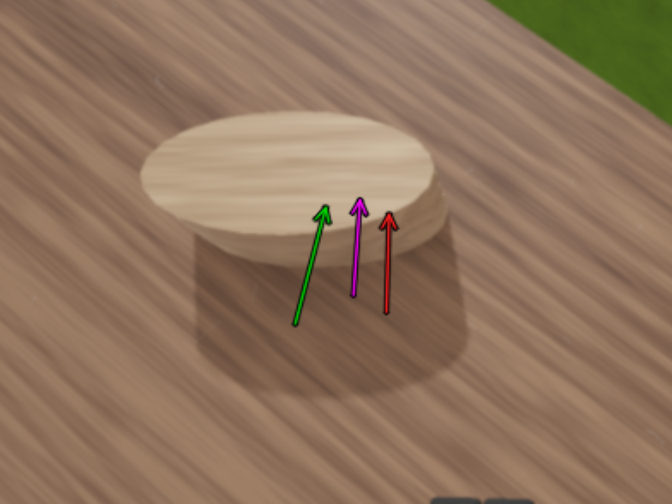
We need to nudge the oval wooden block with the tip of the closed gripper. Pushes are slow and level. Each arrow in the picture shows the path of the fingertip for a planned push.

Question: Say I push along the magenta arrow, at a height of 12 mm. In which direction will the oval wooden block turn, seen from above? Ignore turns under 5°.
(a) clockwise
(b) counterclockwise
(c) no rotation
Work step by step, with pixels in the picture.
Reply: The push goes from (353, 295) to (360, 200).
In the picture, it goes mostly up.
The center of mass is at (304, 193). Projected to the push's height, it's at (312, 202).
The push's line passes right of the center of mass.
Pushing up, right of the center of mass, turns it counterclockwise.
Answer: b
